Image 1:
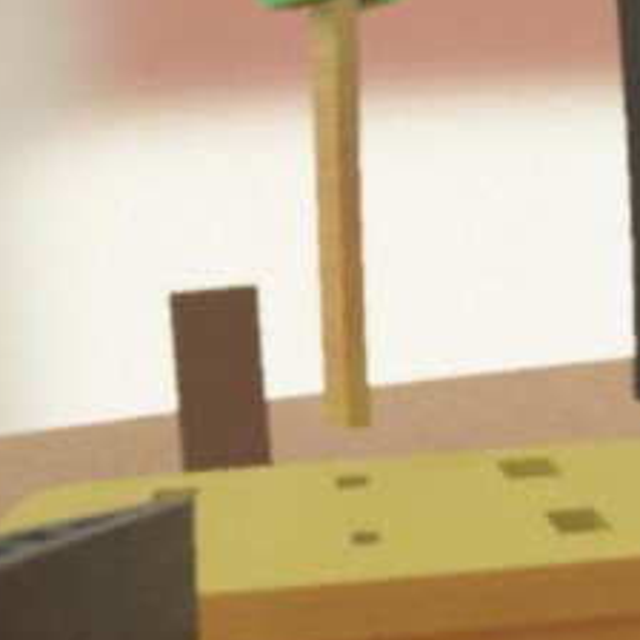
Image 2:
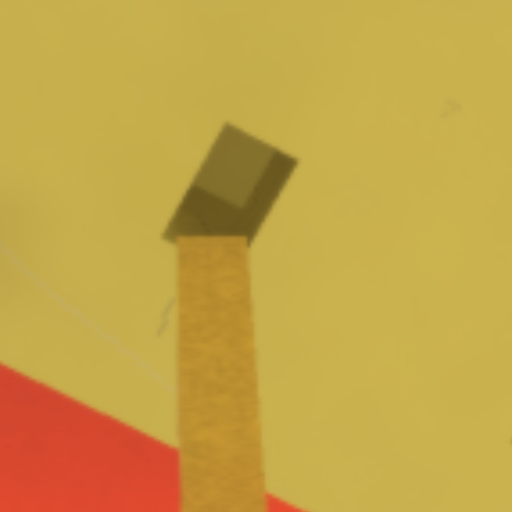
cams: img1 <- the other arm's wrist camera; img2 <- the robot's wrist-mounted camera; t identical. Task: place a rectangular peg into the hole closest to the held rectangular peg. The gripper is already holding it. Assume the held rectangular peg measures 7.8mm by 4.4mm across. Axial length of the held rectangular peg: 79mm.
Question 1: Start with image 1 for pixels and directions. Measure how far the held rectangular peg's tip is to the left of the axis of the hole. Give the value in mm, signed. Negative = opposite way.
0
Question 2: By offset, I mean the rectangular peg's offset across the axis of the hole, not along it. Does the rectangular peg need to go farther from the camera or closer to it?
Closer to the camera, by 3 mm.
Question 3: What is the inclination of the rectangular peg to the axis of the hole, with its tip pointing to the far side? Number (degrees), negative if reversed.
0
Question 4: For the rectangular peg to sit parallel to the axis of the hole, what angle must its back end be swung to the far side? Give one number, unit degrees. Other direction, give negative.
0
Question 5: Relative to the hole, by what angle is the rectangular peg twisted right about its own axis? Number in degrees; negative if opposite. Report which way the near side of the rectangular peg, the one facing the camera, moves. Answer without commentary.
28
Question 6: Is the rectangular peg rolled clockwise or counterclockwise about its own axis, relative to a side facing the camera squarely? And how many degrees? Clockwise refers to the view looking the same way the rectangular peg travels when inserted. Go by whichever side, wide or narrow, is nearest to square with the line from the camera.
Hard to tell from this view: somewhere between 7° counterclockwise and 36° counterclockwise. I'd look again from closer, or from another side.
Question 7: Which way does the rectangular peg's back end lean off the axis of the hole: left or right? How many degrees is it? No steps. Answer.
1° right
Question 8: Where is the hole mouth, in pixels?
x=352, y=481
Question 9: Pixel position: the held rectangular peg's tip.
x=347, y=425
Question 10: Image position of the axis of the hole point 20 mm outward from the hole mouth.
x=344, y=360
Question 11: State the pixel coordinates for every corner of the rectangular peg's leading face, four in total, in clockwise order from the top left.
x=324, y=423, x=346, y=420, x=371, y=426, x=348, y=430
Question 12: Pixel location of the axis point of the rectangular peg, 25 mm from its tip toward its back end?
x=341, y=273
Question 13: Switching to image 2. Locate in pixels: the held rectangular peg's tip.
x=211, y=294
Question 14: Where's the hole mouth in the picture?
x=229, y=199
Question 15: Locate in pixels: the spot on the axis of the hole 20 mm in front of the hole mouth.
x=240, y=322
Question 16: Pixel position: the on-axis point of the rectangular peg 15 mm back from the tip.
x=215, y=390
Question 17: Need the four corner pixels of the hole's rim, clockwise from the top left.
x=225, y=121, x=299, y=160, x=233, y=274, x=160, y=237
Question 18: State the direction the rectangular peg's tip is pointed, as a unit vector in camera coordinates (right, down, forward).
[0.00, -0.56, 0.83]
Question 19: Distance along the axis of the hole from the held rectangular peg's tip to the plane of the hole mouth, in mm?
9 mm
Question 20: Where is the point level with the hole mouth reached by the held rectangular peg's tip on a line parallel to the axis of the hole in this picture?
x=207, y=241
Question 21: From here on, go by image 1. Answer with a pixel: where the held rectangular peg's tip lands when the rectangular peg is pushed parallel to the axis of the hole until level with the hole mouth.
x=351, y=477
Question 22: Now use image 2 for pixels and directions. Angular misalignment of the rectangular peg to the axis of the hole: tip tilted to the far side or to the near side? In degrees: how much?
1° to the far side
